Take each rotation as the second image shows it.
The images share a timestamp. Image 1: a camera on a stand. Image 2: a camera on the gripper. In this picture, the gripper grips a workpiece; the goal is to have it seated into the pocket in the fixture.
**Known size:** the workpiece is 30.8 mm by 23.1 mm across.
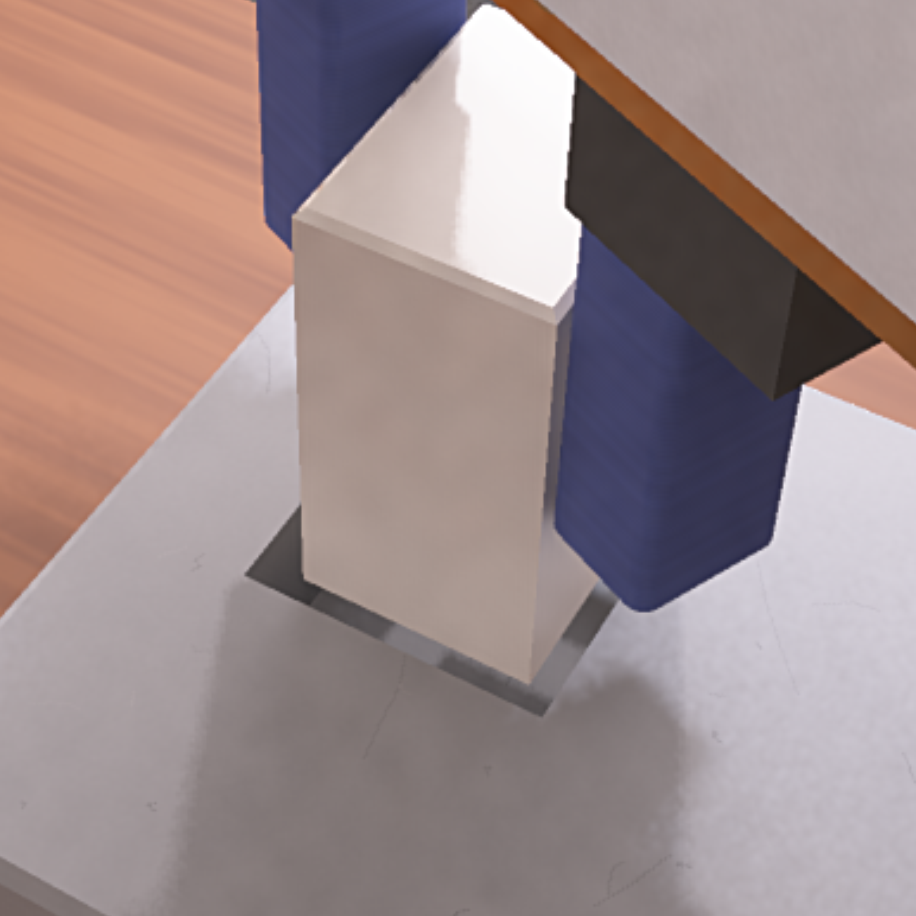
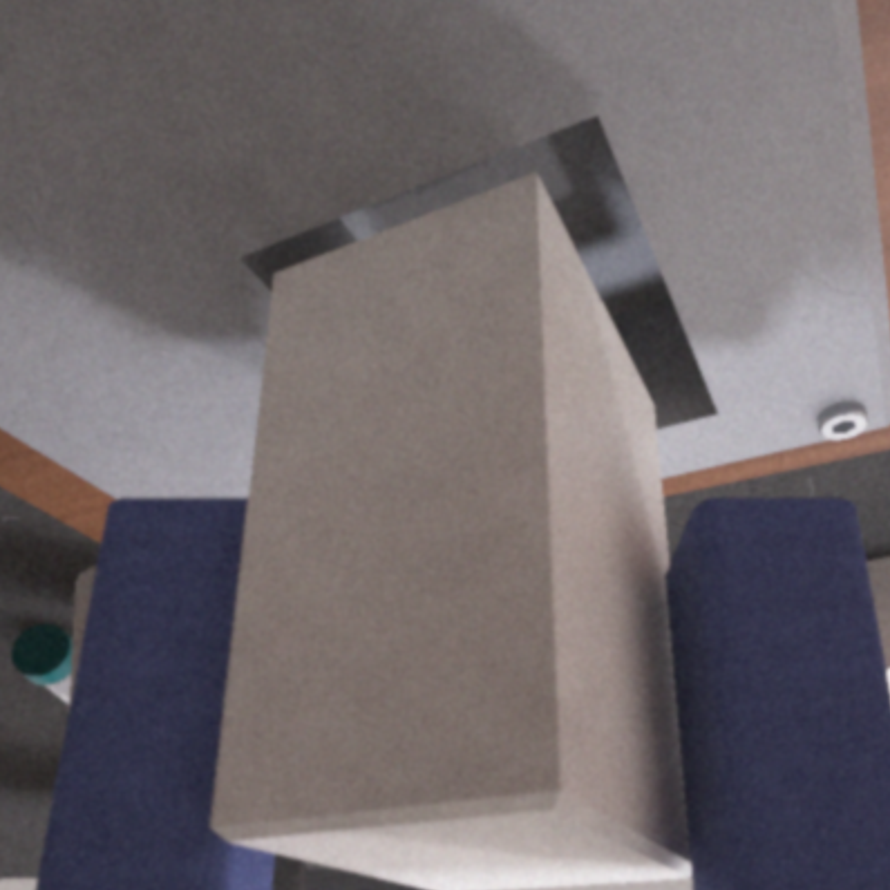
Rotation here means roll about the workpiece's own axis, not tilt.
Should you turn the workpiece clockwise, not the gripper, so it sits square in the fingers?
yes
